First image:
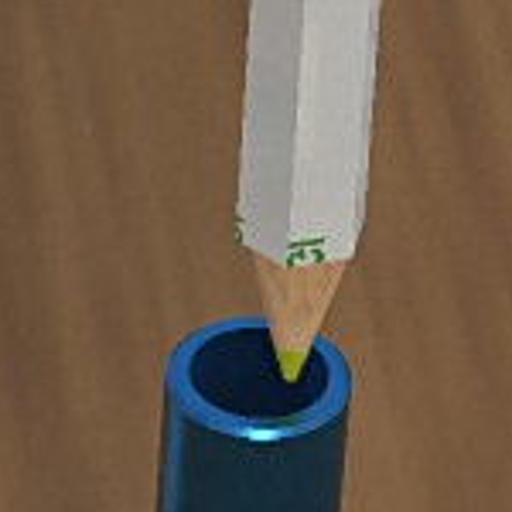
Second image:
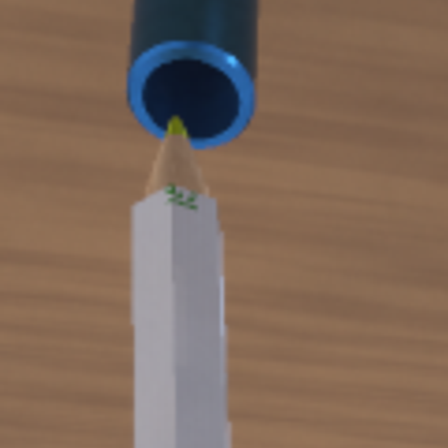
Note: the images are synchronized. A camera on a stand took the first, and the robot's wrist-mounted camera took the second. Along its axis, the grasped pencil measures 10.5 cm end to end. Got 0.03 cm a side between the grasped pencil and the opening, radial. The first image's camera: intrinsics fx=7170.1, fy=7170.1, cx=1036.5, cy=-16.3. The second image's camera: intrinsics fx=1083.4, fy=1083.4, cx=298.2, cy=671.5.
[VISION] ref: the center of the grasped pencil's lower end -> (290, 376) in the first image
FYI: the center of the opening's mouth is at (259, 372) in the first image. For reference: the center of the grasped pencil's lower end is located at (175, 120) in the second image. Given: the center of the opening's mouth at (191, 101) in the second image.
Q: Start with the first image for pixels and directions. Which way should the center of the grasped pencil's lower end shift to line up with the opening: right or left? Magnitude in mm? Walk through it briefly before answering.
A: Leading end at (290, 376), opening at (259, 372)
Gap along the axis ≈ 0.7 mm
Pushed straight in, it lands at (289, 384)
Its miss has a component of 31.1 px right
Scale that way ≈ 15.41 px/mm
Offset = 31.1 / 15.41 = 2.0 mm
=> 2.0 mm left
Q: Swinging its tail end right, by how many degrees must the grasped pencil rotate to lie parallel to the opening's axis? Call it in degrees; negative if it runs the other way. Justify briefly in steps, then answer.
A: Leading end at (290, 376)
20 mm back along its center line: (307, 124)
If it were straight, that would be at (310, 136)
The difference has a component of 3.7 px left
At about 15.82 px/mm, that's 3.7 / 15.82 = 0.2 mm
Its tail end leans asin(0.2 / 20) = 1° that way, so its leading end points right
=> 1
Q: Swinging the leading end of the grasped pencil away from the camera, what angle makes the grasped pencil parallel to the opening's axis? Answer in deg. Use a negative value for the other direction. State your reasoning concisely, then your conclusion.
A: If it were straight, the grasped pencil would be seen about 50° from end-on
It's seen about 53° from end-on
Its tail end leans 53 - 50 = 3° away from the camera, so its leading end points towards the camera
=> 3
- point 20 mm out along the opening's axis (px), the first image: (278, 133)
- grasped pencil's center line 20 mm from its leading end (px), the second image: (179, 294)
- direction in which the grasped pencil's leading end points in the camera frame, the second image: [-0.05, -0.94, 0.33]
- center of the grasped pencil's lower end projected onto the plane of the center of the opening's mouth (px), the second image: (176, 114)
